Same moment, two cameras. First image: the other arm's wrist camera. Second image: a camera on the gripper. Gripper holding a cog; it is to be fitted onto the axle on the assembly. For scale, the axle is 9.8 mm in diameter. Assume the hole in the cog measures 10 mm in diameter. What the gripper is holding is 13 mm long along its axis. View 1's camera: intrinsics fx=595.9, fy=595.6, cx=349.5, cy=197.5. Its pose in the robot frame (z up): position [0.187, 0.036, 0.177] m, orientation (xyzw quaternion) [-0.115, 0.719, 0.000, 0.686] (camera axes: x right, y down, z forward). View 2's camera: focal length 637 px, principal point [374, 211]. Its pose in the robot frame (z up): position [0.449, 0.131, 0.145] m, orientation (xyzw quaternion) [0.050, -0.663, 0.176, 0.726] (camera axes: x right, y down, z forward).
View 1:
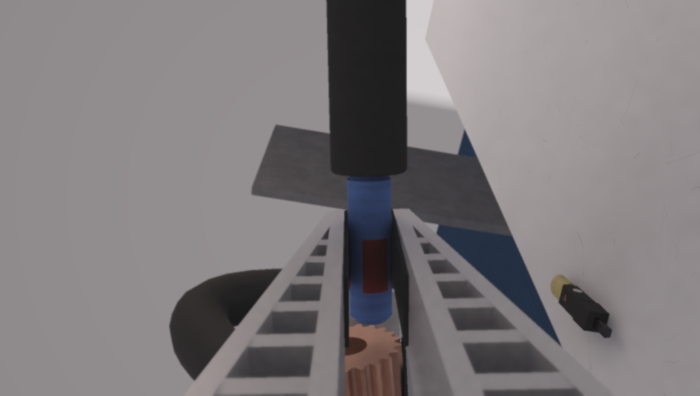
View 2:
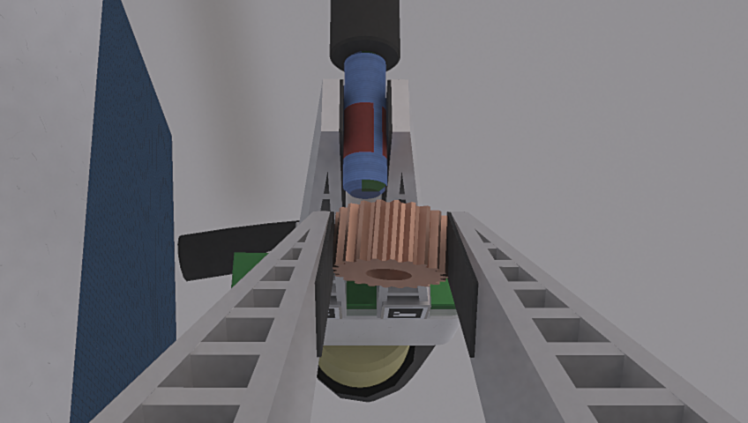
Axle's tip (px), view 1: [371, 319]
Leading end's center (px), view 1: [345, 346]
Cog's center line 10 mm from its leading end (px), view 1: [349, 387]
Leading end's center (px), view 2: [392, 219]
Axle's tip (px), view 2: [365, 193]
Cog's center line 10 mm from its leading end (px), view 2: [389, 263]
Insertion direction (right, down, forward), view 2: [-0.01, -0.95, 0.32]
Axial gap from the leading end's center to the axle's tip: 5.0 mm
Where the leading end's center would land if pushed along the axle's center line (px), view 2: [392, 198]
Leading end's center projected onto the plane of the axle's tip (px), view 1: [344, 325]
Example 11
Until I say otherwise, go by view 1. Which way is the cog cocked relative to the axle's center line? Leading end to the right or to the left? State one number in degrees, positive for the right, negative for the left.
-4
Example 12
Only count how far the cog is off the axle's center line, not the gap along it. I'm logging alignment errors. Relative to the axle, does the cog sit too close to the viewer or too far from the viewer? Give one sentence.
It sits too close to the viewer.
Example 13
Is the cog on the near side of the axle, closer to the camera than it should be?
Yes
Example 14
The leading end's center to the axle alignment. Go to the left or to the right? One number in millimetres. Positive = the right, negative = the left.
6.1
